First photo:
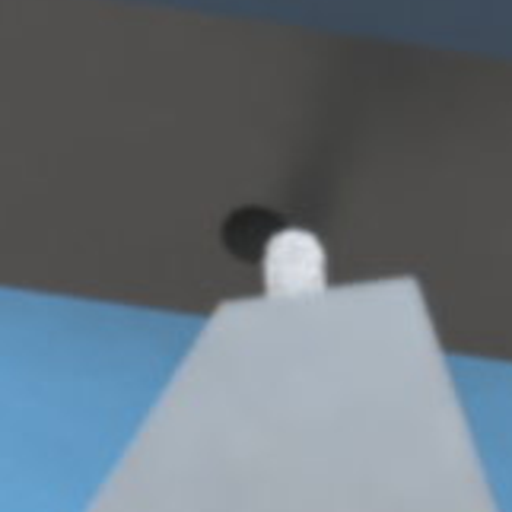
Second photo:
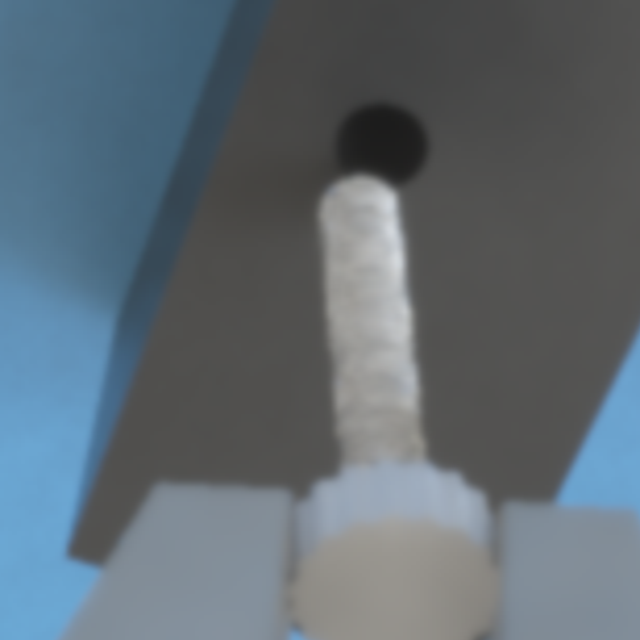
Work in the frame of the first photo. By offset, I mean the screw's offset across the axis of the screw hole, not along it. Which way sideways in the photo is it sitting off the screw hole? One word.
right
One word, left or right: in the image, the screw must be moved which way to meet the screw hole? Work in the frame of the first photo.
left
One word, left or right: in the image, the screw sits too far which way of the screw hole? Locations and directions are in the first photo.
right
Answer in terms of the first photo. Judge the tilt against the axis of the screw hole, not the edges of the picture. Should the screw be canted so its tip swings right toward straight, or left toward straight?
Right
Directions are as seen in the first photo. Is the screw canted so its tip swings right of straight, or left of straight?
Left
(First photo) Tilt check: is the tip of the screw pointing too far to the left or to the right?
left
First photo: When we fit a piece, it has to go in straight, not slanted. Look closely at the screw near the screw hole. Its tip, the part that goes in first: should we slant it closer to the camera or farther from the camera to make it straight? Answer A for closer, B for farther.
A
